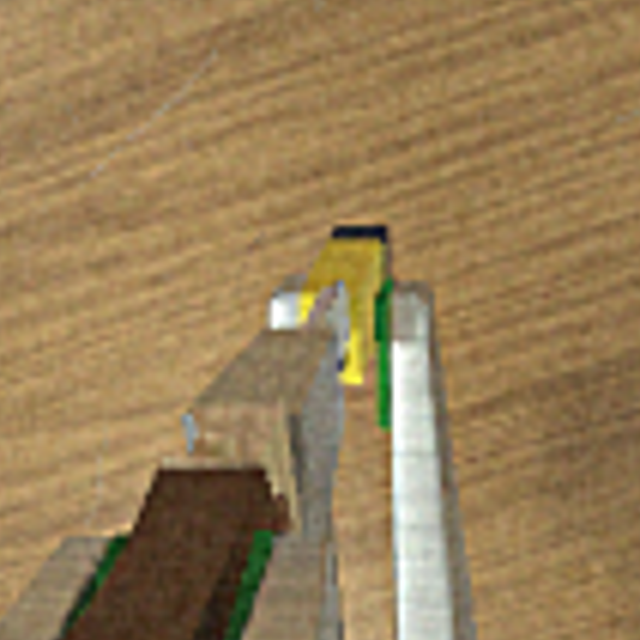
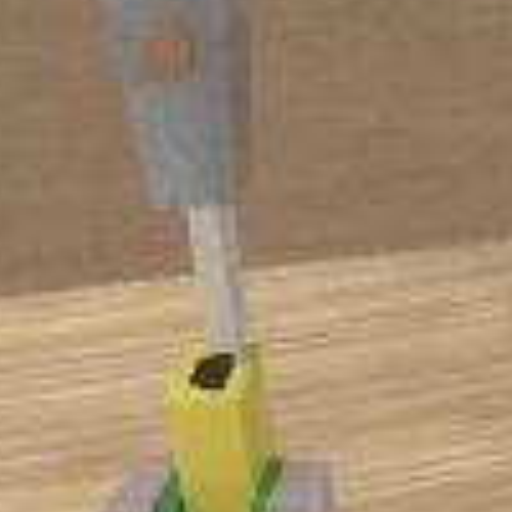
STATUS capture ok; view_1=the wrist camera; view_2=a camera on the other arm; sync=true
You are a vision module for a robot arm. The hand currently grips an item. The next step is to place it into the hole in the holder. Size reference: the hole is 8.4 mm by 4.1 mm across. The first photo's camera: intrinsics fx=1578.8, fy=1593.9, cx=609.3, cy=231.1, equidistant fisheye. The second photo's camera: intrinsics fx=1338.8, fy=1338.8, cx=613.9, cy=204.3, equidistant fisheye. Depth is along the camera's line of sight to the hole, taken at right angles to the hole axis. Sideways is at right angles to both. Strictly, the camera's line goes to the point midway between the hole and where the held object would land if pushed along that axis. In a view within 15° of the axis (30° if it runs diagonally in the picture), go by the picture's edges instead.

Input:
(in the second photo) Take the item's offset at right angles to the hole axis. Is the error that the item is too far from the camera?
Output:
Yes

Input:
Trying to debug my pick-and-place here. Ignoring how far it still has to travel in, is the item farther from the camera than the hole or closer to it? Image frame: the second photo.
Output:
Farther

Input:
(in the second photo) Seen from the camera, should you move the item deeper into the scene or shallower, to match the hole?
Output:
Shallower

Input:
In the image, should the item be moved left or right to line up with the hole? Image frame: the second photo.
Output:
Left

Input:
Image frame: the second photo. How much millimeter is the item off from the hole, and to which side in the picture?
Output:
2.3 mm to the right
